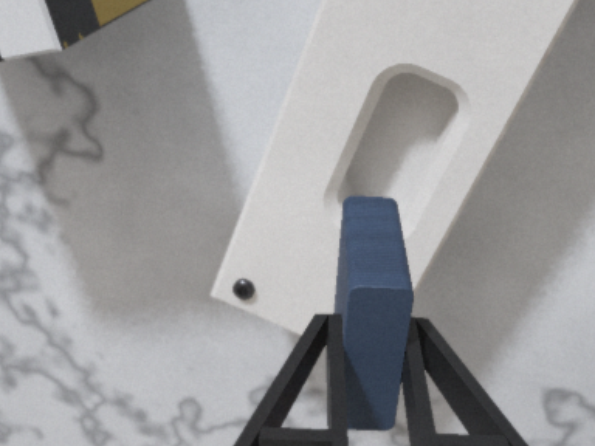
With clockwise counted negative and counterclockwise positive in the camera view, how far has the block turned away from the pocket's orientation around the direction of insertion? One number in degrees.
+17°
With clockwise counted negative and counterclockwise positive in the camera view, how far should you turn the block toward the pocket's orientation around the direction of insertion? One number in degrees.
-17°
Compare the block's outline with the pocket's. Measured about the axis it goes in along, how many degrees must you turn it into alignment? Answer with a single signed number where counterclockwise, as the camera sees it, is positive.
-17 degrees
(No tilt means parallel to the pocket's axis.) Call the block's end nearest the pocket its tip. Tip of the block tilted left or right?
Left
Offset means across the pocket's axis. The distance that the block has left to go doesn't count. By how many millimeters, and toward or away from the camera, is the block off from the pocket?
6.1 mm away from the camera.
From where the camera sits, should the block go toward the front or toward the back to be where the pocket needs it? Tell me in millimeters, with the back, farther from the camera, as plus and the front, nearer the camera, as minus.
-6.1 mm
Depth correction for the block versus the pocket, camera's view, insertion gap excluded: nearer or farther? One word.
nearer
